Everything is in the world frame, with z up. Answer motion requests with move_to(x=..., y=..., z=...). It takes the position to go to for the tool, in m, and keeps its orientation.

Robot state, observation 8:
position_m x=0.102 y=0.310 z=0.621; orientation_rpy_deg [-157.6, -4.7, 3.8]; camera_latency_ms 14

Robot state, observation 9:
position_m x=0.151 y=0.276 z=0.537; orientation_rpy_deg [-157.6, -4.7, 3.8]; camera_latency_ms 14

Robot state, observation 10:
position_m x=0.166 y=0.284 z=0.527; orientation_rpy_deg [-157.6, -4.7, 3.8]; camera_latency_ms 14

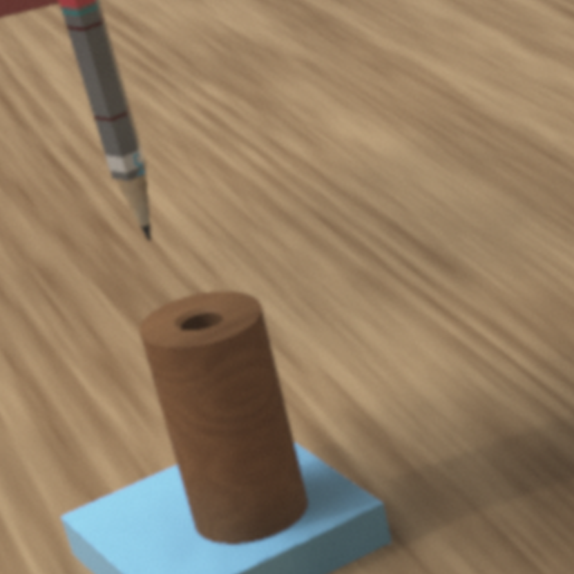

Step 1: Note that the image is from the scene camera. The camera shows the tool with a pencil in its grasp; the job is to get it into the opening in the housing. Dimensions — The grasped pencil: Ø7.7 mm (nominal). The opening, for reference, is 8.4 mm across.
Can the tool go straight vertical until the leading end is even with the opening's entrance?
move_to(x=0.166, y=0.284, z=0.523)
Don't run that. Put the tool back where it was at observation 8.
move_to(x=0.102, y=0.310, z=0.621)
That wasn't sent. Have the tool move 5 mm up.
move_to(x=0.166, y=0.284, z=0.532)
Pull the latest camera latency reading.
14 ms
